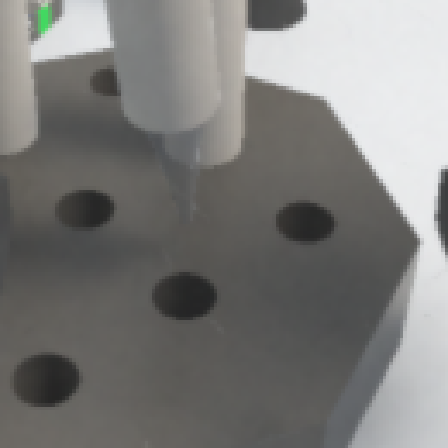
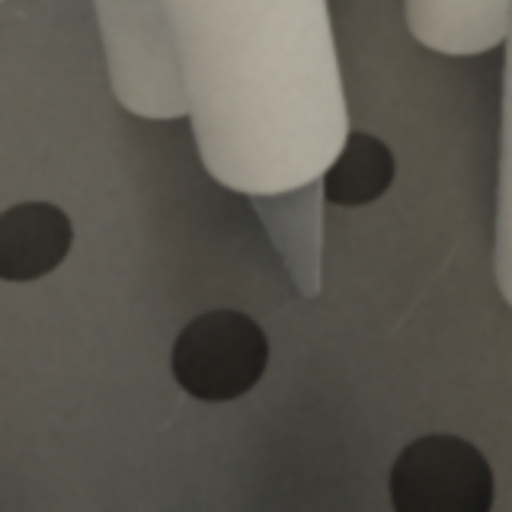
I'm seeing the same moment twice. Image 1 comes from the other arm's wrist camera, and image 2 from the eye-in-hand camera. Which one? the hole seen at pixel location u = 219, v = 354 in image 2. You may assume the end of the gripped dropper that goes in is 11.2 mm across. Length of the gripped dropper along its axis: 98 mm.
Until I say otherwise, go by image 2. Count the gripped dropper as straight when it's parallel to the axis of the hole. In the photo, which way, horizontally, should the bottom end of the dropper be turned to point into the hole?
Left
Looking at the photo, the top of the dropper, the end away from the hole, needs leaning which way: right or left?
right
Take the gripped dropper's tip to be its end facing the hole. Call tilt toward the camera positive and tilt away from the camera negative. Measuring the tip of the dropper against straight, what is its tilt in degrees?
+4°
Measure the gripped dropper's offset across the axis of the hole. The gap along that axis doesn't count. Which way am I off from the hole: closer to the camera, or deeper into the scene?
Deeper into the scene.
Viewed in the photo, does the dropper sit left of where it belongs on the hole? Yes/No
No
